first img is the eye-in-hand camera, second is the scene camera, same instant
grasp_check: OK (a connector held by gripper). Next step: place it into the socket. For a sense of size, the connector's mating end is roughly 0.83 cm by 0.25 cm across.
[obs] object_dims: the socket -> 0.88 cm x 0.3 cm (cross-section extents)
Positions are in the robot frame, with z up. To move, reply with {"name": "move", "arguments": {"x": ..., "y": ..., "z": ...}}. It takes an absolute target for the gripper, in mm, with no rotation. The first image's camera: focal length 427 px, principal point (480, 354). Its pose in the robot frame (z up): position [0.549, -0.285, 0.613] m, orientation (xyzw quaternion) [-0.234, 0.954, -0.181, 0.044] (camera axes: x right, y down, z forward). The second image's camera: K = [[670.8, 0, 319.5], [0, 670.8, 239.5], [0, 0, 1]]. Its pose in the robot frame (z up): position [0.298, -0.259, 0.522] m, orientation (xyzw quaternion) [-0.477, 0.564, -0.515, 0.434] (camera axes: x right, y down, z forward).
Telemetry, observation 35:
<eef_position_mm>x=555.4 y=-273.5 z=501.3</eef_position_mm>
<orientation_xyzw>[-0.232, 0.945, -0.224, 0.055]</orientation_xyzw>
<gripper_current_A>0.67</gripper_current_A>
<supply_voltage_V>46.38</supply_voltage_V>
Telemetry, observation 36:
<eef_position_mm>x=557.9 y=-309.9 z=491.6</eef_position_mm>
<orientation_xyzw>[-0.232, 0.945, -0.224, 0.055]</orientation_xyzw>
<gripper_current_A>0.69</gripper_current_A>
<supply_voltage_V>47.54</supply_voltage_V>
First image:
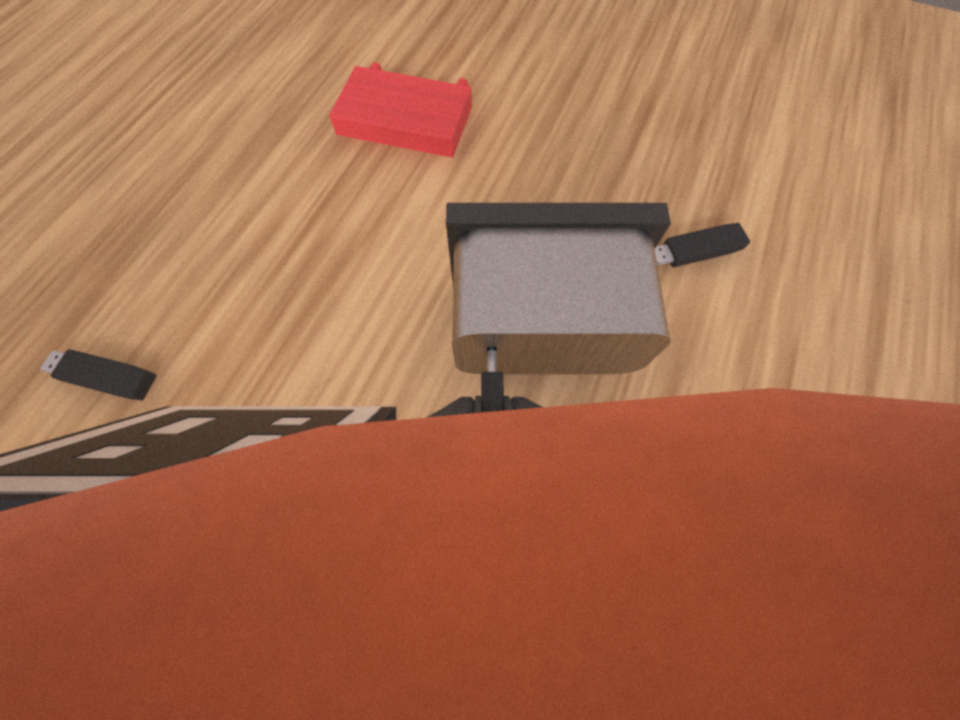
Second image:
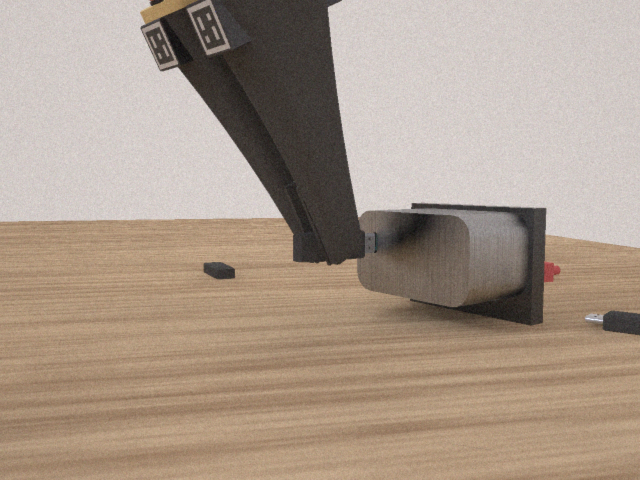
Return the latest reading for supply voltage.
47.54 V
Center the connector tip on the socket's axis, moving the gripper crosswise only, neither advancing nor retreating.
{"name": "move", "arguments": {"x": 557.9, "y": -309.9, "z": 491.6}}
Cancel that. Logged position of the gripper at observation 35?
x=555.4 y=-273.5 z=501.3
